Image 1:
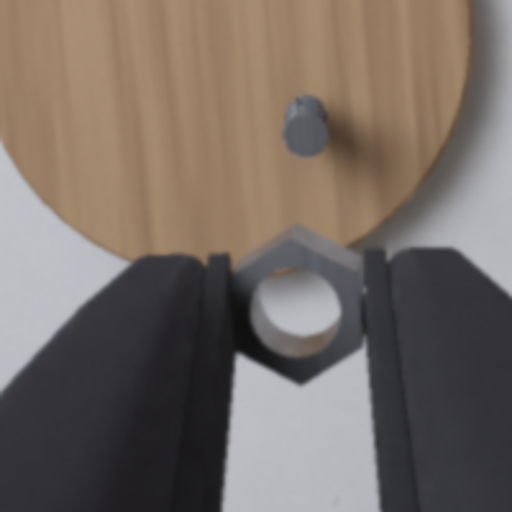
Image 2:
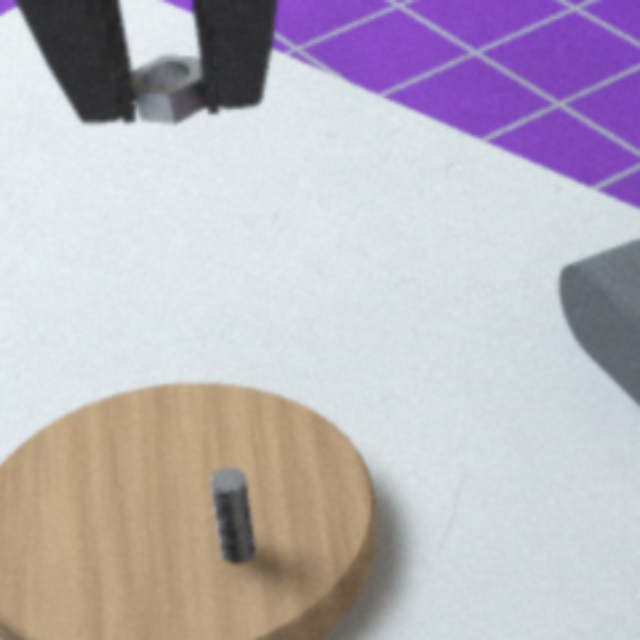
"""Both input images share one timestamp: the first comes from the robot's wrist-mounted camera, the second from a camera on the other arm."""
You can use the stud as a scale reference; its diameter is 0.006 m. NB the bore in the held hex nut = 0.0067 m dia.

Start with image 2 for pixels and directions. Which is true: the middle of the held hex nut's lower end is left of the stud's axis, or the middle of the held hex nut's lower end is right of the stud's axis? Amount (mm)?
0.2 mm right

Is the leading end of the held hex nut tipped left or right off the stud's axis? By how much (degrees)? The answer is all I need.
5.1 degrees right

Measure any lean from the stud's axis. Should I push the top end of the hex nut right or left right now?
Right

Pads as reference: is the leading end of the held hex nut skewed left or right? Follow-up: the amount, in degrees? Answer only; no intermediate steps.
5.1 degrees right
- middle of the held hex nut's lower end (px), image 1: [302, 292]
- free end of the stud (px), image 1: [305, 135]
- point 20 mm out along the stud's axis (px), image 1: [304, 165]
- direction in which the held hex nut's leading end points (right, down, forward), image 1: [0.14, -0.05, 0.99]
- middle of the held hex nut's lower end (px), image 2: [174, 105]
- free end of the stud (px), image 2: [227, 478]
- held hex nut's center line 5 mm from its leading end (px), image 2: [166, 74]
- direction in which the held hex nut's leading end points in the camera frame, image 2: [0.18, 0.76, 0.62]
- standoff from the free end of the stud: 70.9 mm
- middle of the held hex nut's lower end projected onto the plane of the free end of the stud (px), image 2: [229, 479]
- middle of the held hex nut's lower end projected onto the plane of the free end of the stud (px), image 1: [307, 136]

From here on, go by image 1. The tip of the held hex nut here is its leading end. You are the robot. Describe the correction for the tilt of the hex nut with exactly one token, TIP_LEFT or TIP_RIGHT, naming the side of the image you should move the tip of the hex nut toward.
TIP_LEFT

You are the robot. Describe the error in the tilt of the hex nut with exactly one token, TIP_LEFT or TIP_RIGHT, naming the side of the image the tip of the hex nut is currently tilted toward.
TIP_RIGHT
